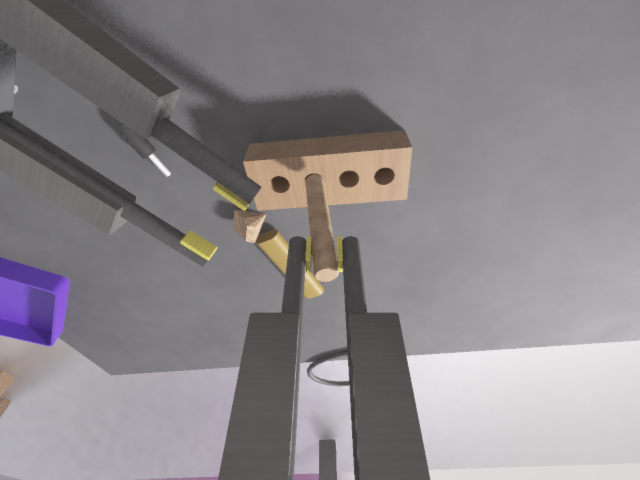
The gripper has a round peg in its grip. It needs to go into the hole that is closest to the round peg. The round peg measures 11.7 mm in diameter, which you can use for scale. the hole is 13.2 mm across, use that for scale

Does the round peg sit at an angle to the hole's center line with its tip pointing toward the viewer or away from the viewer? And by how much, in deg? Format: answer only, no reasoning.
4° toward

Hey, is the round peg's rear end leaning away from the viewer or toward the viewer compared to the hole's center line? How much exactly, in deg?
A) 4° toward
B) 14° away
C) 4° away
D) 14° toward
C

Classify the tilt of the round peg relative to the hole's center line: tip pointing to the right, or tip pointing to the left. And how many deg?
6° left

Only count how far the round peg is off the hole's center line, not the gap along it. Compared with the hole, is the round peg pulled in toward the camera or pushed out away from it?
Pulled in

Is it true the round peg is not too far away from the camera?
Yes
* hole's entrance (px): (314,182)
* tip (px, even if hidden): (314,181)
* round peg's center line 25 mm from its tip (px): (318,208)
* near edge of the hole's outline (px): (314,173)
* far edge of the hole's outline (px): (313,190)
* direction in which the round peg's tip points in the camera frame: [-0.10, -0.73, 0.67]
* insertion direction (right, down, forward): [0.00, -0.68, 0.73]
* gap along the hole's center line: 7.9 mm
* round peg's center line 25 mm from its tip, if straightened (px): (313,206)
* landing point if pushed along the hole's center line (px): (314,174)
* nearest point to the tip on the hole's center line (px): (313,189)
